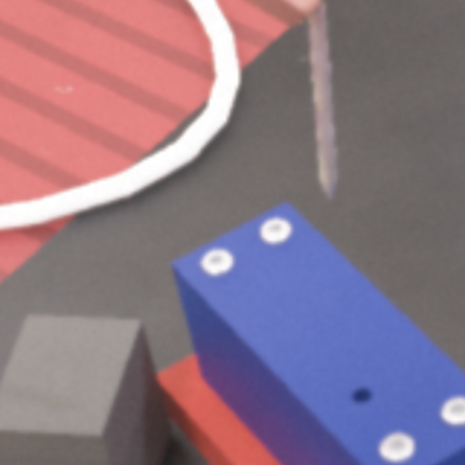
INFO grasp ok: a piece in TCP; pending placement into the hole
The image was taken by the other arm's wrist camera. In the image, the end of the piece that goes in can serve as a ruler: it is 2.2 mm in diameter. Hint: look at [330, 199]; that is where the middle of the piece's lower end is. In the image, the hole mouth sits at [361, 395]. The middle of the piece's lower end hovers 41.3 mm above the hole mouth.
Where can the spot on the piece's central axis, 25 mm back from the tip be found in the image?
[318, 39]

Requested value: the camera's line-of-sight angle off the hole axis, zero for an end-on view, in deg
43.4°

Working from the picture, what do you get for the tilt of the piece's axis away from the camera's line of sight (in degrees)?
53.3°

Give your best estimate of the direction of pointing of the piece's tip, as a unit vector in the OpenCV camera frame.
[0.00, 0.74, 0.67]

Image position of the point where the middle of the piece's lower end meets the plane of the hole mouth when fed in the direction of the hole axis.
[369, 407]

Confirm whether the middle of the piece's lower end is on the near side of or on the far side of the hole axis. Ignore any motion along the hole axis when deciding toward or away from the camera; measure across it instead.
near side

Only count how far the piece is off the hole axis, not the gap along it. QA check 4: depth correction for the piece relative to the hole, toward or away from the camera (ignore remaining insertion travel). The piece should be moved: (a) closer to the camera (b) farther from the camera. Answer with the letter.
b

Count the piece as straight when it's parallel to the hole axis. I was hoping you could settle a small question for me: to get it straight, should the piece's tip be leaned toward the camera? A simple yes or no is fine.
No

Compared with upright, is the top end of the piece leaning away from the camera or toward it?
away

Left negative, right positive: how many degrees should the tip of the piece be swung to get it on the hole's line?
5.3°

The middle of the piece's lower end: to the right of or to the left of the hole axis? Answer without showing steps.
right

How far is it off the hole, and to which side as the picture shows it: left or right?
0.8 mm to the right
